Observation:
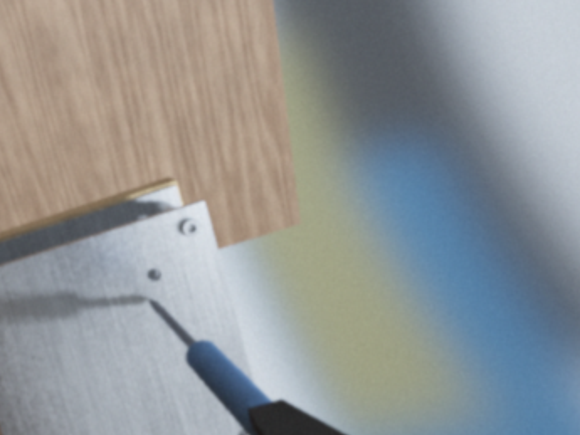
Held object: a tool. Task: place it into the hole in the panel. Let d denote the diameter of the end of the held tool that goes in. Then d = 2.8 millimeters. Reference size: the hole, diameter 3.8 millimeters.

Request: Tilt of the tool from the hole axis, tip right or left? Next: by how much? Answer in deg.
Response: 3° left
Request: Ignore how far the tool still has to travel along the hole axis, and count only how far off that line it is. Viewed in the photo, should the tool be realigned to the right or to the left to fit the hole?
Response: Right
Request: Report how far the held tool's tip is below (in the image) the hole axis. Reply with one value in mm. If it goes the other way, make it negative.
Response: 6.8
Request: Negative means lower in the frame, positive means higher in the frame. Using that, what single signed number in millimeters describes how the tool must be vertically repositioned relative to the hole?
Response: +6.8 mm
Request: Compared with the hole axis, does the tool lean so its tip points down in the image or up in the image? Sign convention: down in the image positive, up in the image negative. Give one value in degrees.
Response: -2
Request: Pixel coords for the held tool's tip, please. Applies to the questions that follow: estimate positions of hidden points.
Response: (149, 299)
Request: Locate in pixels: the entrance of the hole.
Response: (154, 275)
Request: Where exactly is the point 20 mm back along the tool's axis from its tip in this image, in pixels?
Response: (182, 334)
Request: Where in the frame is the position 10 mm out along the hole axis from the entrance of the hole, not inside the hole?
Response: (167, 288)
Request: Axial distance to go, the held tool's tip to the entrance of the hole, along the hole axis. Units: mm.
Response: 0.2 mm
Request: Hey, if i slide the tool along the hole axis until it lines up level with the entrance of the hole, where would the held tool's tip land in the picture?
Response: (149, 298)
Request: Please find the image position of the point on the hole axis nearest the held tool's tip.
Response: (154, 275)
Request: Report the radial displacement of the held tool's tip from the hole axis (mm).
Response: 6.8
